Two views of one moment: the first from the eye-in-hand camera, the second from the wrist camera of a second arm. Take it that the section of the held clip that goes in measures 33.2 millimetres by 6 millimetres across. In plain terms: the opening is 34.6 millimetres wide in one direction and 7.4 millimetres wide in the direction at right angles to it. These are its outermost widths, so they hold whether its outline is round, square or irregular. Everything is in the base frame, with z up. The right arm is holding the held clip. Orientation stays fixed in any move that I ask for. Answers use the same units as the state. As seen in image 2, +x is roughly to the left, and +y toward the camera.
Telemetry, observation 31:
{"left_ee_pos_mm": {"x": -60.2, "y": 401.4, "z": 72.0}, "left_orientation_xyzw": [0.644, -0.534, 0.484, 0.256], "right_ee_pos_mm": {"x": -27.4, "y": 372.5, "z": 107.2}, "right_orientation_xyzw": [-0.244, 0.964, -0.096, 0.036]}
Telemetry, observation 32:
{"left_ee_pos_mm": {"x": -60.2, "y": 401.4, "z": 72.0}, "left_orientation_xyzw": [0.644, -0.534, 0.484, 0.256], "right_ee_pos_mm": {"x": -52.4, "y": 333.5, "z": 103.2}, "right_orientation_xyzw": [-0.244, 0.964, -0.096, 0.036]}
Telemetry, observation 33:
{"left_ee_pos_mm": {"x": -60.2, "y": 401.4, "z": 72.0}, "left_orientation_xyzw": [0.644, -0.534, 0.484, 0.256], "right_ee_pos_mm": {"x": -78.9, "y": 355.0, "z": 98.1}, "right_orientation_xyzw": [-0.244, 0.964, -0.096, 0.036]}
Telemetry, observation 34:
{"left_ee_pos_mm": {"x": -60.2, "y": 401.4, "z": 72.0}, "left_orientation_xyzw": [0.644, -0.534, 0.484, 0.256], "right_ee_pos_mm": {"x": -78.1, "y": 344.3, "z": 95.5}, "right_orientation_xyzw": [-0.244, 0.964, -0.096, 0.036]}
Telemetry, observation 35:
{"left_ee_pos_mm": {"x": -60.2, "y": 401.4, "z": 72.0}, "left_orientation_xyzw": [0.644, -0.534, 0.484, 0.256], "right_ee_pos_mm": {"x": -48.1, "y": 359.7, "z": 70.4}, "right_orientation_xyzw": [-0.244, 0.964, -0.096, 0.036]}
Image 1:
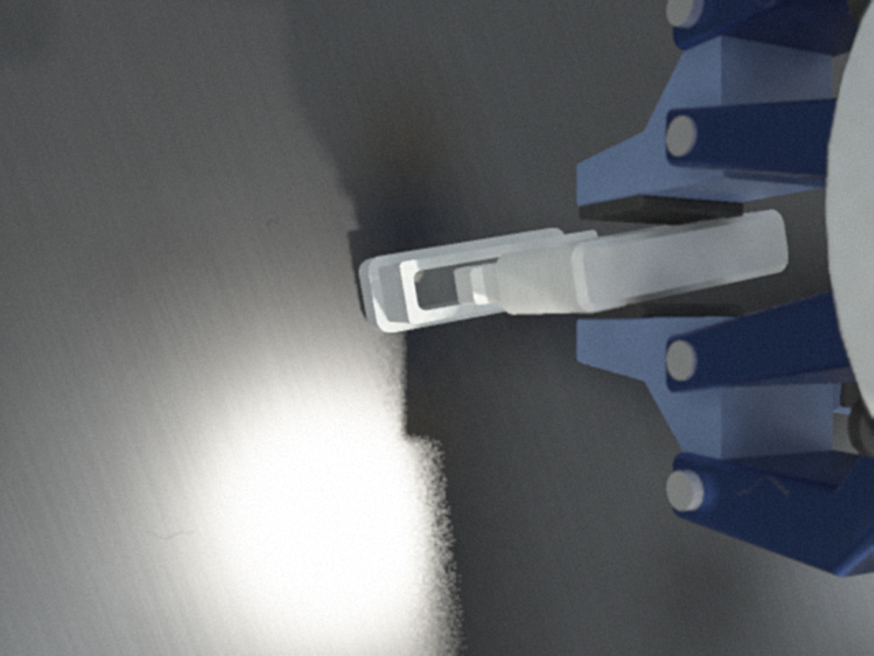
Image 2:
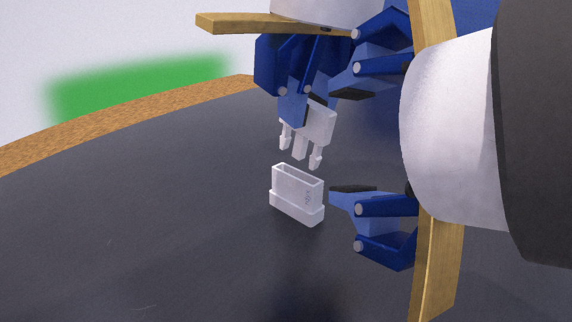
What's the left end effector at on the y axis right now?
401.4 mm
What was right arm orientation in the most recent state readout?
[-0.244, 0.964, -0.096, 0.036]
